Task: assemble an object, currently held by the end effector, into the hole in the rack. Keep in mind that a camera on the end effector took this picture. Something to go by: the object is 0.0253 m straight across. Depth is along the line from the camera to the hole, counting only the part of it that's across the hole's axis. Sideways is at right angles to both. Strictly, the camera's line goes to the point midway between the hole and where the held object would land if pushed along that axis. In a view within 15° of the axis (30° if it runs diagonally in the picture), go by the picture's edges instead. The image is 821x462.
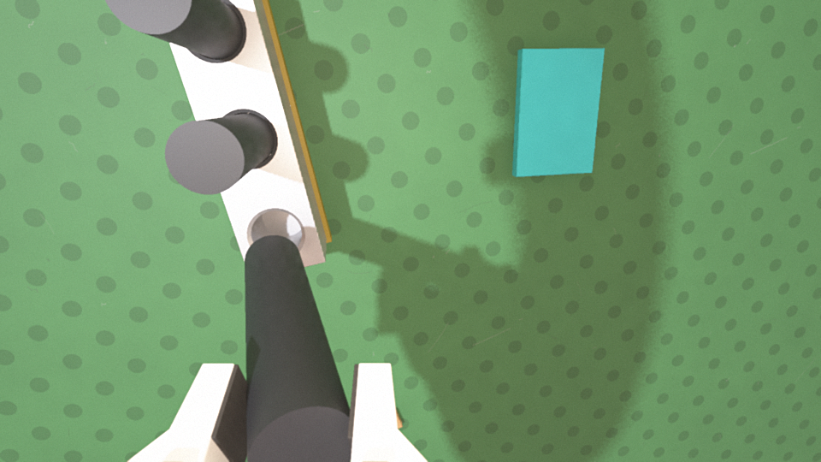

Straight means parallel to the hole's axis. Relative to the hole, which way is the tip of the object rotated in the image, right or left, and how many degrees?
Left, 11 degrees
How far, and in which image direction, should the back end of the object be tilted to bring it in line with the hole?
11° to the left
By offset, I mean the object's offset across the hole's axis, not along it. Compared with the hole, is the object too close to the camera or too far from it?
Too far
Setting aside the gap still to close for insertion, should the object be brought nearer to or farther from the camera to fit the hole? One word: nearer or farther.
nearer
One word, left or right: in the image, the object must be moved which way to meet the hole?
left
